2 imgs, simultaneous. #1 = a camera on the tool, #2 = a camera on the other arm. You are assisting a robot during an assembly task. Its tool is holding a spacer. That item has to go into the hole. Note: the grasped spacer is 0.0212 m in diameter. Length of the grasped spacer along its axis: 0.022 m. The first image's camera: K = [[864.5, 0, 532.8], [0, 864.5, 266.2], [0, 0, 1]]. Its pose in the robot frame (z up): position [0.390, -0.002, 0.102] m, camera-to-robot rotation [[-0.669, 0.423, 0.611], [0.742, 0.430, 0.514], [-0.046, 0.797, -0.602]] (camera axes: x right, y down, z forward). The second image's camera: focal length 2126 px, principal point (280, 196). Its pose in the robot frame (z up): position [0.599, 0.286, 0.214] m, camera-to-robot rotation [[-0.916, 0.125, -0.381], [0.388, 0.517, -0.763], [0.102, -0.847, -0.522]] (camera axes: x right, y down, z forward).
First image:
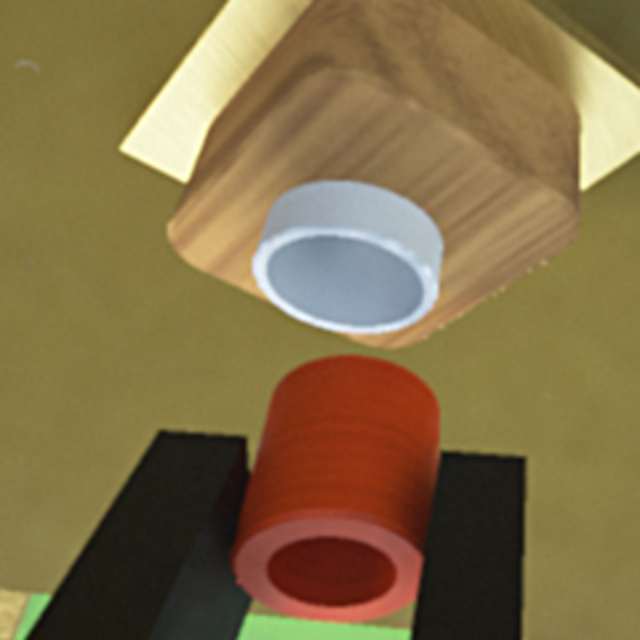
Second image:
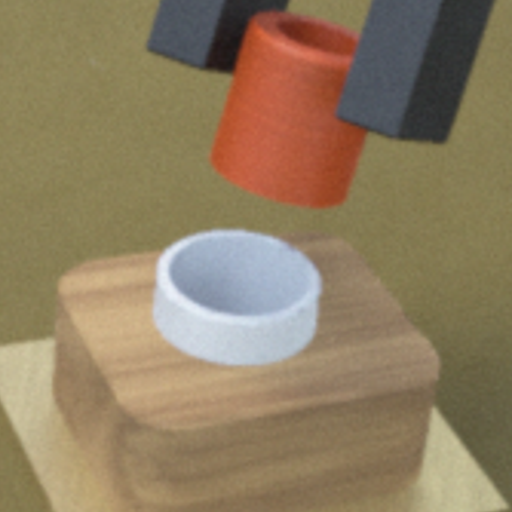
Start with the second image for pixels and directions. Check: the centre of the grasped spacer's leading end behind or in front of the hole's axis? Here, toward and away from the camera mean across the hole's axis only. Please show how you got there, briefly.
The second image: leading end at (278, 176), hole at (239, 274)
The first image: leading end at (356, 414), hole at (345, 284)
Let g be the gap along the axis, d the offset away from the second image's camera, and s the offset to the right in the second image
s ≈ 4.2 mm
In the second image it looks 15.1 mm out along the axis: 0.83 g + 0.55 d = 15.1
In the first image it looks 15.7 mm out along the axis: 0.83 g - 0.44 d - 0.35 s = 15.7
Solving: g = 19.6 mm, d = -2.1 mm
Final answer: in front
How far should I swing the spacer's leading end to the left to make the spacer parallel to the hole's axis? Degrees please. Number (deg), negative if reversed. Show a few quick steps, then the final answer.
Leading end at (278, 176)
20 mm back along its center line: (317, 51)
If it were straight, that would be at (292, 56)
The difference has a component of 23.9 px to the right
At about 6.95 px/mm, that's 23.9 / 6.95 = 3.4 mm
Its tail end leans asin(3.4 / 20) = 10° that way, so its leading end points to the left
Final answer: -10
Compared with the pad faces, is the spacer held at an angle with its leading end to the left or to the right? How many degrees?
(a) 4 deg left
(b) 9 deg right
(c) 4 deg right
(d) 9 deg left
a
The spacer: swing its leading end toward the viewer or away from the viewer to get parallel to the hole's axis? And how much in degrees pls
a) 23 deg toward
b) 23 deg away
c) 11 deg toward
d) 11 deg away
d
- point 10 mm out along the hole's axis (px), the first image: (332, 345)
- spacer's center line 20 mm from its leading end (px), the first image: (335, 555)
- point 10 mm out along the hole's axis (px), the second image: (245, 219)
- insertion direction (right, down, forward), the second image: [-0.10, 0.85, 0.52]
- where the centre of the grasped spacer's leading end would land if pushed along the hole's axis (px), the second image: (265, 285)
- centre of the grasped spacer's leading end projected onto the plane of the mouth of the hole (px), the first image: (379, 287)
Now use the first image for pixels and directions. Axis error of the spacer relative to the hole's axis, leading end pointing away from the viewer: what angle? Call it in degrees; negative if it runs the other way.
15
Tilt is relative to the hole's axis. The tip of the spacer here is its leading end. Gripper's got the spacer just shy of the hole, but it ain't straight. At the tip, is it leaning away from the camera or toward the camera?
Away
